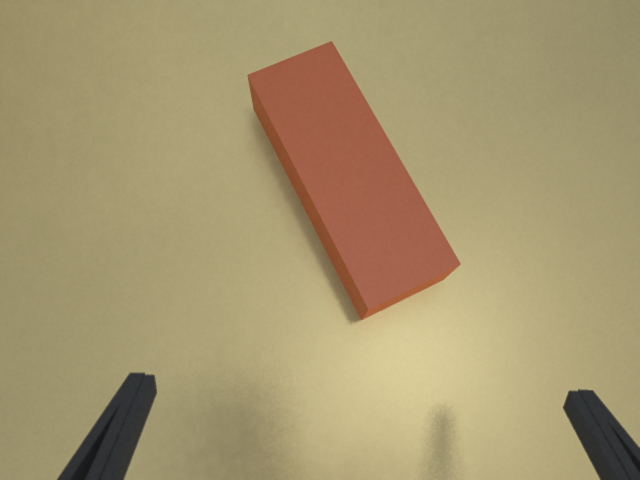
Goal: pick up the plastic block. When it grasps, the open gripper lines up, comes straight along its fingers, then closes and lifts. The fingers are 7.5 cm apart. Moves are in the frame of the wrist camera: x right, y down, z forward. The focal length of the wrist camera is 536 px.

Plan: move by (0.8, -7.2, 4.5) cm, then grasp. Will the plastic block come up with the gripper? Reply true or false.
false

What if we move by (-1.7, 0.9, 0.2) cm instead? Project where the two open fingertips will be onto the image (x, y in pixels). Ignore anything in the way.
(68, 429) and (469, 444)

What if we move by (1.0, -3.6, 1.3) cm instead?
(225, 193) and (584, 208)

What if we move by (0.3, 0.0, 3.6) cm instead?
(211, 344) and (508, 355)
